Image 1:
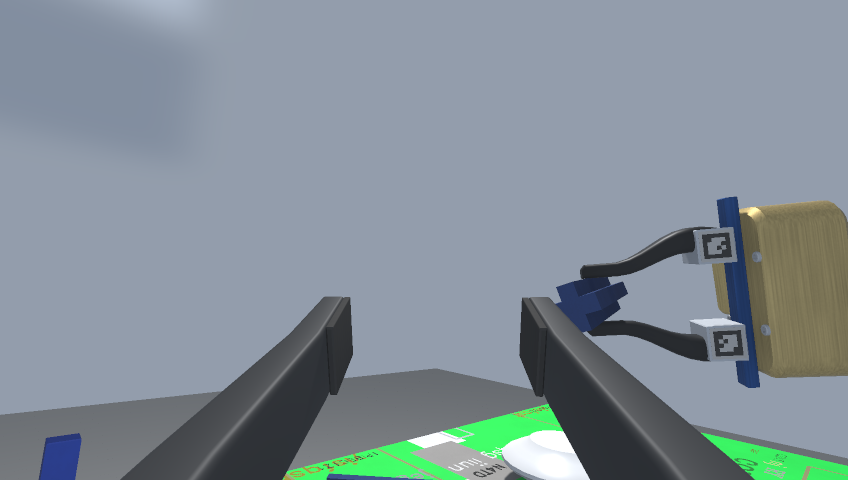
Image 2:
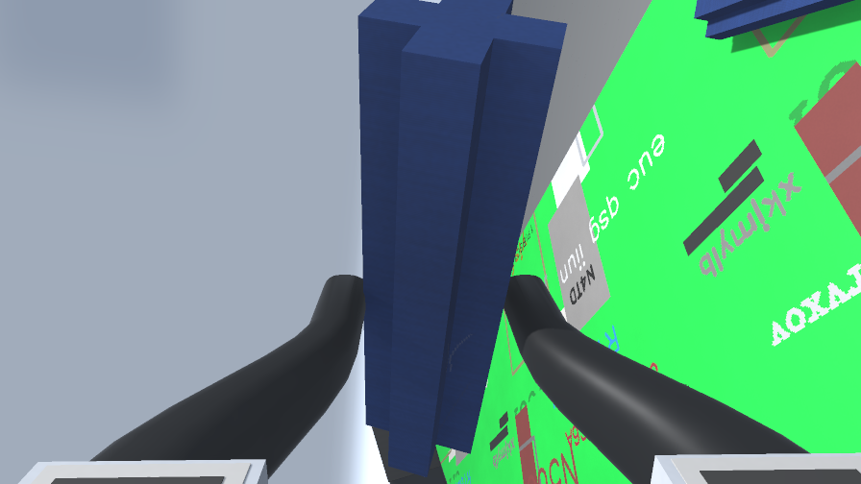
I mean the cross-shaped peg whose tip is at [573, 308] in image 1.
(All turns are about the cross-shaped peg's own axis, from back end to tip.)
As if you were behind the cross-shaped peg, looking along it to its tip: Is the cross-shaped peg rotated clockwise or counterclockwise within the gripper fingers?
Clockwise
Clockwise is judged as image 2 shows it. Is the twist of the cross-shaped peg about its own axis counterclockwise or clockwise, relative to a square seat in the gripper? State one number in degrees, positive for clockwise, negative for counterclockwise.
+16
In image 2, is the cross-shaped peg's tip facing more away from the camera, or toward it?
Away
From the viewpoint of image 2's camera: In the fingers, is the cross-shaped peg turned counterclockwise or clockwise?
Clockwise
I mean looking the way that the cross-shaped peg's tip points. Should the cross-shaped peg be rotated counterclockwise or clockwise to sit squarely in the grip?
Counterclockwise
